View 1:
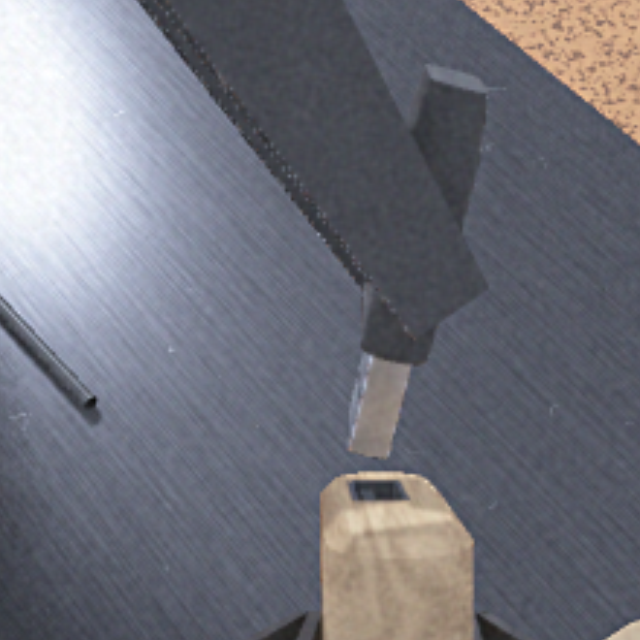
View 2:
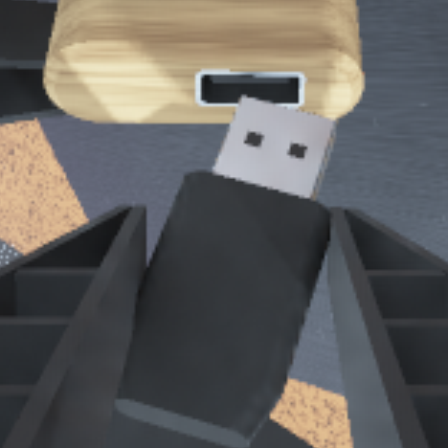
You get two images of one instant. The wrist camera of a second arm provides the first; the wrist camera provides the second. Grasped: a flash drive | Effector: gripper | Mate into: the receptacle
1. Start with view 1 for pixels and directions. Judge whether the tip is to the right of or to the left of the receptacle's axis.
left

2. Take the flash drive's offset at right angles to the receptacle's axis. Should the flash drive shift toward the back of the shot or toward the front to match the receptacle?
Toward the front

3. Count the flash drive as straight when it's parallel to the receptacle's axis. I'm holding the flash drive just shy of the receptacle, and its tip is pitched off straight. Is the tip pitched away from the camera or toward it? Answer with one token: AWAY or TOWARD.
AWAY

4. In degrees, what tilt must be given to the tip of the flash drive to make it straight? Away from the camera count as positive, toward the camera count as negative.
-16.3°

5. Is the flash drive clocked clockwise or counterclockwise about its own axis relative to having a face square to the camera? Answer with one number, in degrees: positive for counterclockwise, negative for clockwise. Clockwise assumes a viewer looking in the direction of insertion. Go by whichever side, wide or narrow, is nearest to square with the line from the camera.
5.5

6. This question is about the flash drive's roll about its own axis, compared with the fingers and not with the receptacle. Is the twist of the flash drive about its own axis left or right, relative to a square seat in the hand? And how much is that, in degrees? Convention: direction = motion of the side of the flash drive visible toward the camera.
0.1 deg right

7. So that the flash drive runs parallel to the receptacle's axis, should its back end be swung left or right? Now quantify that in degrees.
13.0 deg left

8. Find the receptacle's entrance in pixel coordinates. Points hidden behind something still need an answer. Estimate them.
(377,490)

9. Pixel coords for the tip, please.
(367,435)

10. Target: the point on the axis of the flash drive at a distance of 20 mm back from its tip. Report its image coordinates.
(409,264)

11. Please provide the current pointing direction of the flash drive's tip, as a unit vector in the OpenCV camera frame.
[-0.25, 0.87, 0.42]

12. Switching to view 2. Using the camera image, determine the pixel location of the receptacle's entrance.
(250,89)

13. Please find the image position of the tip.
(288,116)

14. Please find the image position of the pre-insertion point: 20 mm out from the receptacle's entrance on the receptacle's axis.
(248,211)

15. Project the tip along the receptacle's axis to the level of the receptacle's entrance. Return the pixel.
(288,85)

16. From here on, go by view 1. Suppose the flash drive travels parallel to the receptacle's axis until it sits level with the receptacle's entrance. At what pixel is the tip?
(367,483)

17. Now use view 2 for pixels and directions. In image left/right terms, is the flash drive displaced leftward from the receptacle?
No
